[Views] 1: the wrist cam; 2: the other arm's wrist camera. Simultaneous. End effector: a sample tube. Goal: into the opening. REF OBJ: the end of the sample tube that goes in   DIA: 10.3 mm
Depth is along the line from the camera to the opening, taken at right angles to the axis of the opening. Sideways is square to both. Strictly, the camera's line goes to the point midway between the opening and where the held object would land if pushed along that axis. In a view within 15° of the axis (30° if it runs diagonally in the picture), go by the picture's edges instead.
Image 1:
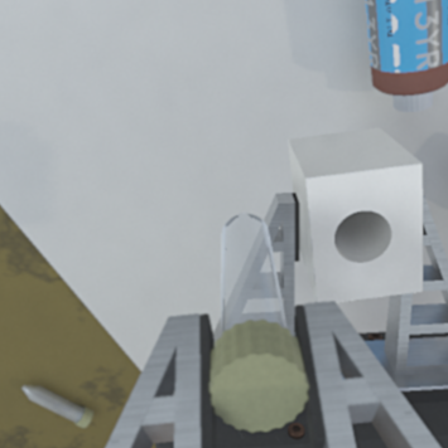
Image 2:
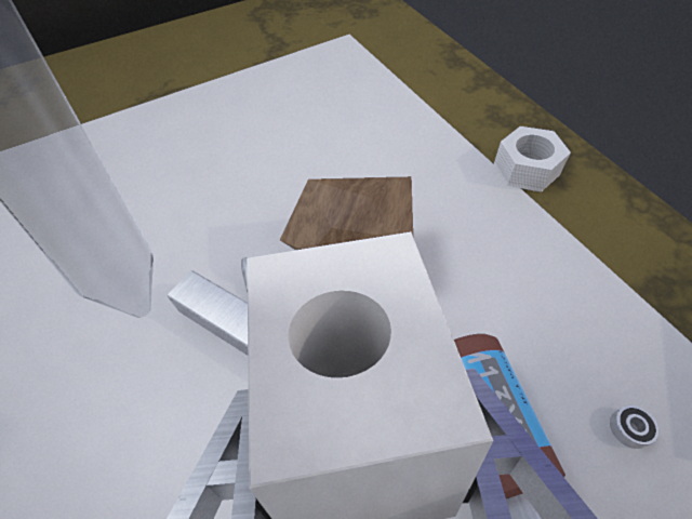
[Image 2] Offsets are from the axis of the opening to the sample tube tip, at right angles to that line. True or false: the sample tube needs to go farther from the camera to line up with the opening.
False
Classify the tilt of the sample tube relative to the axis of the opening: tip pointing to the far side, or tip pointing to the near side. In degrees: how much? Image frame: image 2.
0 deg
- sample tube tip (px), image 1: [243, 217]
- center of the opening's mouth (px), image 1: [363, 237]
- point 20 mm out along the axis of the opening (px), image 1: [388, 281]
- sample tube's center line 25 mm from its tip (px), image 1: [248, 272]
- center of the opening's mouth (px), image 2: [339, 330]
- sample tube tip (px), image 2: [142, 310]
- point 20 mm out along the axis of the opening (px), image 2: [325, 220]
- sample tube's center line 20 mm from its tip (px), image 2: [69, 204]
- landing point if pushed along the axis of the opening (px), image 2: [142, 311]
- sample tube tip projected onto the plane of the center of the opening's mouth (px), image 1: [243, 217]
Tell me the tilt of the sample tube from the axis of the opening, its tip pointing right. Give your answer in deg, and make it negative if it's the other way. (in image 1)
0
